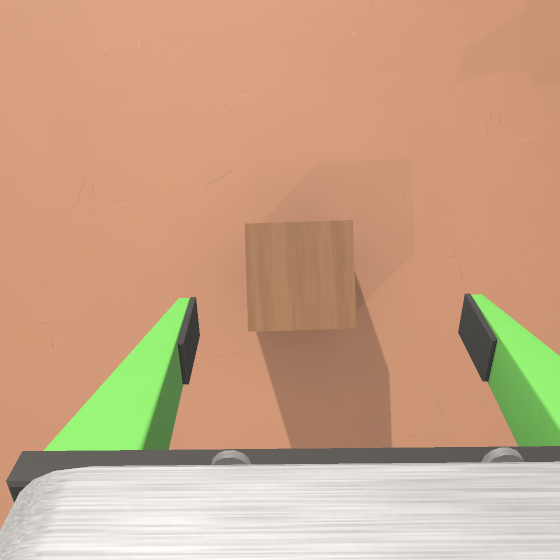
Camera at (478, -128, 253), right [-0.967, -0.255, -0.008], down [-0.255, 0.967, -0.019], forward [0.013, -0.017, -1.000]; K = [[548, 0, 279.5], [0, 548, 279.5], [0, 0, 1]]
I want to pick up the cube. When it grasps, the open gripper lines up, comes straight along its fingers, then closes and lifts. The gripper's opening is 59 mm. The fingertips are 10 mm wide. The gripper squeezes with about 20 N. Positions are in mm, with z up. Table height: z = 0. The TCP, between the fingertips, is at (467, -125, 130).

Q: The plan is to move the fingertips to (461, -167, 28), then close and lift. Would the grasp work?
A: No.
